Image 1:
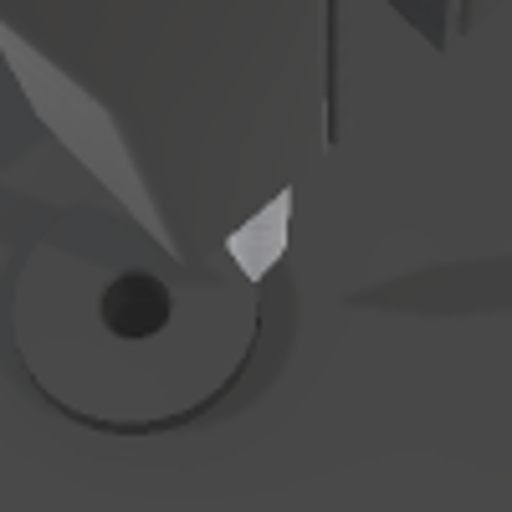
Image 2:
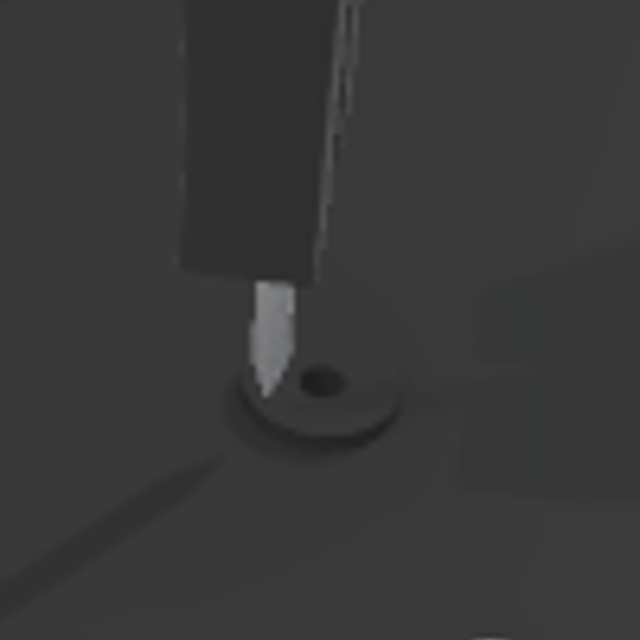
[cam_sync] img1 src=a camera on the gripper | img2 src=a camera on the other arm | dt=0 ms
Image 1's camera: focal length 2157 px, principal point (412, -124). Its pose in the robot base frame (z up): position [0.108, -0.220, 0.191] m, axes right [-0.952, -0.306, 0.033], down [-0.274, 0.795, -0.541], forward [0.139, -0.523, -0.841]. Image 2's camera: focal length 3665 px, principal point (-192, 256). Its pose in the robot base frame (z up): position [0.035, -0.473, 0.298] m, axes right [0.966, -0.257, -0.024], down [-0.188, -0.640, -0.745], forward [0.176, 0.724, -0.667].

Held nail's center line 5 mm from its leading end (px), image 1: (257, 237)
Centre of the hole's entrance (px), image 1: (136, 303)
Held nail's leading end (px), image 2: (267, 394)
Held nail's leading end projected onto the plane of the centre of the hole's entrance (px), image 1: (256, 293)
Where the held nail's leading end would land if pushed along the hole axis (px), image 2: (265, 415)
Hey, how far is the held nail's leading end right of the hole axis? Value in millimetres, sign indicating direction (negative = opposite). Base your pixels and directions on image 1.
6.7
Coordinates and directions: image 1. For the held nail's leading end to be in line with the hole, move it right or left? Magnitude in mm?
Left, 6.7 mm
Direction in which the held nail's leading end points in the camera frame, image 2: [0.04, 0.69, 0.72]
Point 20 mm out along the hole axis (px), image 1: (105, 150)
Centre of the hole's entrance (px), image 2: (322, 380)
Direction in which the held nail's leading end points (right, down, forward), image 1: [-0.08, 0.58, 0.81]
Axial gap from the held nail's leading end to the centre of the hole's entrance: 2.5 mm
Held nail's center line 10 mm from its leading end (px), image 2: (273, 315)
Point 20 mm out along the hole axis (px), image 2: (339, 208)
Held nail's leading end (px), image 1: (254, 277)
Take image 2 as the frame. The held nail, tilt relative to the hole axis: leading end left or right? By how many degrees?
Right, 0.2 degrees
